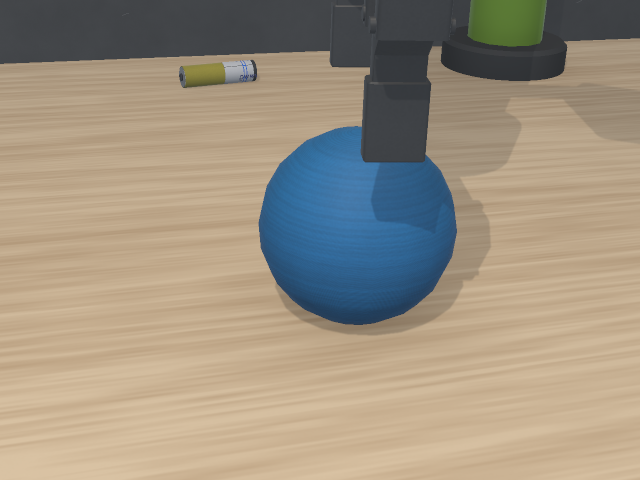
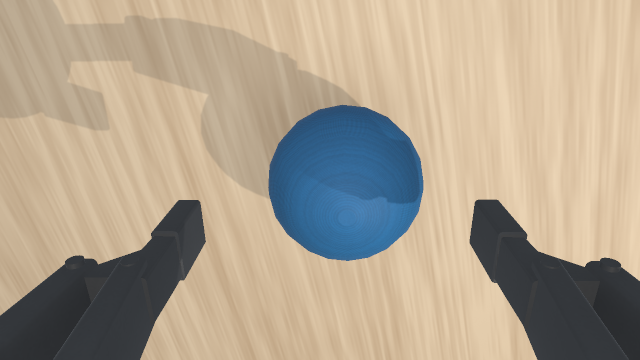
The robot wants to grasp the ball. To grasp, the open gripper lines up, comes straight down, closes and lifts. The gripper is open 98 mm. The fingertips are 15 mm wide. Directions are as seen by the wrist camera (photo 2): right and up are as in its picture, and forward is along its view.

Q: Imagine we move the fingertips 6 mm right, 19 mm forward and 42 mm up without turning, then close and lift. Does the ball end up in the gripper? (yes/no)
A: no

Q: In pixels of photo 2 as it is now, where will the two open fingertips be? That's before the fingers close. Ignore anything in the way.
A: (230, 117) and (468, 115)
